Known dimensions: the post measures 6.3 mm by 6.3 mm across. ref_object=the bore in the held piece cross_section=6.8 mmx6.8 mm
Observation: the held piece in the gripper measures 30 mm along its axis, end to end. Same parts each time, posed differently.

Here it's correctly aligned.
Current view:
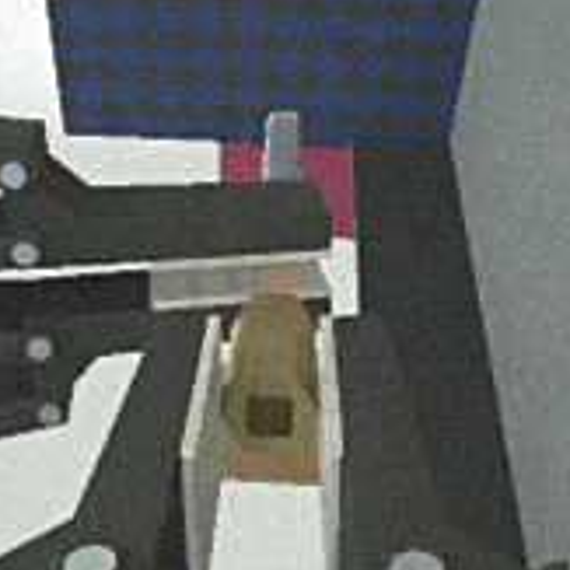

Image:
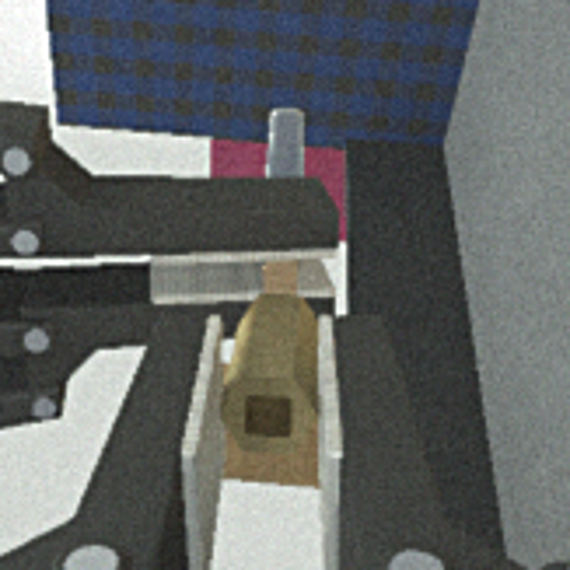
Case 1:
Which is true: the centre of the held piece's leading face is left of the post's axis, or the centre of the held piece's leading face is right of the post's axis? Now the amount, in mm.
0 mm

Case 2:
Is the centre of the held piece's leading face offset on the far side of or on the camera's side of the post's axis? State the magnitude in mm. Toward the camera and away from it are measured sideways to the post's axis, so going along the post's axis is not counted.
far side, 2 mm

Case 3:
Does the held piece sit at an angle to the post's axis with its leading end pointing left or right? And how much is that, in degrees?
right, 2.6 deg

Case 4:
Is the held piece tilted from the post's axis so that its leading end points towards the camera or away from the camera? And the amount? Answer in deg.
towards, 0.1 deg
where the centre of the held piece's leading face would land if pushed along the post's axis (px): (281, 292)
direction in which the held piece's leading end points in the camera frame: [0.10, -0.41, 0.91]

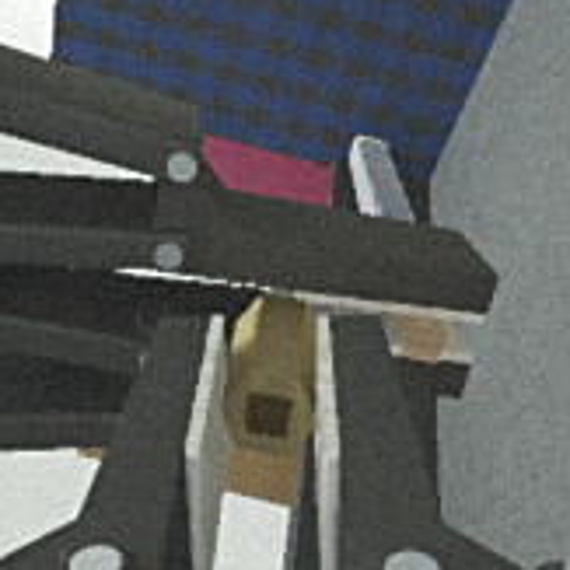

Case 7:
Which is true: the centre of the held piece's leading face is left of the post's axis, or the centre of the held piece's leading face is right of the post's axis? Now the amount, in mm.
left, 25 mm

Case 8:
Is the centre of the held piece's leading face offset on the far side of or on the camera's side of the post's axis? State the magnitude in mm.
camera's side, 7 mm

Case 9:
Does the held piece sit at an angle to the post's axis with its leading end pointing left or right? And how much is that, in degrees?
right, 2.0 deg

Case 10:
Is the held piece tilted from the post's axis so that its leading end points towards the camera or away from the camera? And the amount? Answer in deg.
away, 0.6 deg
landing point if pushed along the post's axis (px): (279, 325)
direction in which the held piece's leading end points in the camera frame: [0.09, -0.40, 0.91]

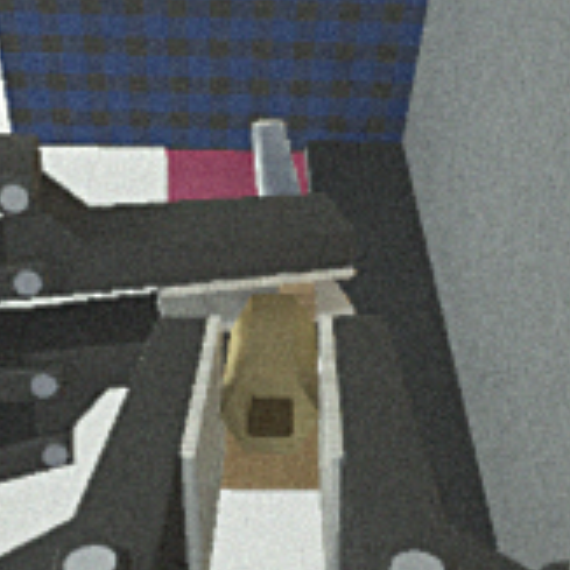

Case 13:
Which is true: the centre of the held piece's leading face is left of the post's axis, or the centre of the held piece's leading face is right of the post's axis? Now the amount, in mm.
left, 5 mm

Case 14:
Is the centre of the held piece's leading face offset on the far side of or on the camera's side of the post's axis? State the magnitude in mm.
0 mm

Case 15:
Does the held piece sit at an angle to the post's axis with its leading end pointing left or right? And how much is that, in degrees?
right, 3.8 deg
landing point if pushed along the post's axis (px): (272, 312)
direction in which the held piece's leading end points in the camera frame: [0.06, -0.41, 0.91]

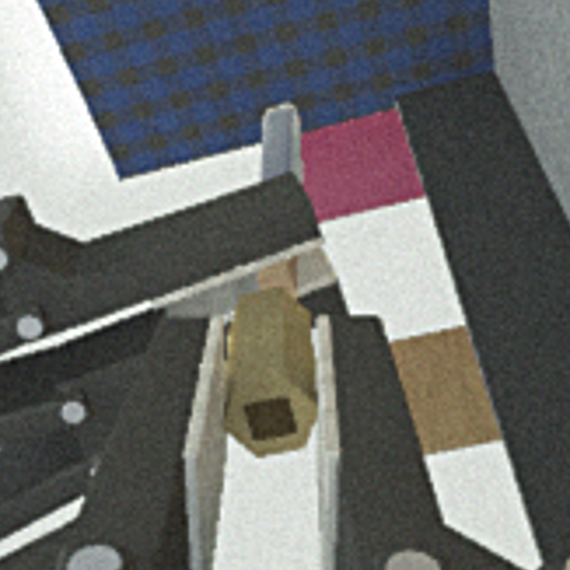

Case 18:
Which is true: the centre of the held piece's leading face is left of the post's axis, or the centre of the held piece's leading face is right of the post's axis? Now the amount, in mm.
left, 1 mm

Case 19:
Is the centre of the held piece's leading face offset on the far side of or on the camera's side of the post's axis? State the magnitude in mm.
camera's side, 1 mm

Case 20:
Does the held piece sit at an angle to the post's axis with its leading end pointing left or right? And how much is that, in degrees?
left, 1.7 deg

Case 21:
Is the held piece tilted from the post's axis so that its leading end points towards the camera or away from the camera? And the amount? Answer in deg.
towards, 1.8 deg
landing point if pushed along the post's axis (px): (270, 285)
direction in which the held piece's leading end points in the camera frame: [0.02, -0.46, 0.89]
